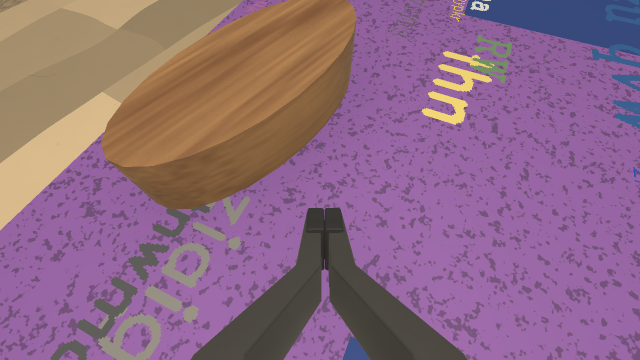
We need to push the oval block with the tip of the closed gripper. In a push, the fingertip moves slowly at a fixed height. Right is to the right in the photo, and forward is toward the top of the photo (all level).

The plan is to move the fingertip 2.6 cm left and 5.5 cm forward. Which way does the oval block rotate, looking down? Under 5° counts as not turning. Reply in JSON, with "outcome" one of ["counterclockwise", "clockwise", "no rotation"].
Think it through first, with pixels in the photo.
The push goes from (324, 227) to (269, 118).
In the photo, it goes mostly up.
The center of mass is at (256, 93). Projected to the push's height, it's at (259, 102).
The push's line passes through the center of mass.
Pushing up, through the center of mass, slides it with almost no turn.
Answer: {"outcome": "no rotation"}
